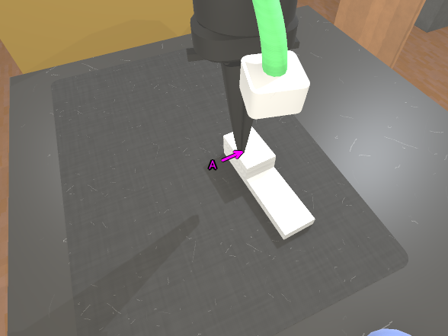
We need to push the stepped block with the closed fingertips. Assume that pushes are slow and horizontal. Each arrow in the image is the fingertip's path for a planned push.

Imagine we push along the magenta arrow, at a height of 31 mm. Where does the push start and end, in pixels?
From (222, 160) to (241, 152)

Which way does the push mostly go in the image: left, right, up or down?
right

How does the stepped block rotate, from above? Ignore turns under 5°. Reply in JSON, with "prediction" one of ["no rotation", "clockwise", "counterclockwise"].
{"prediction": "clockwise"}
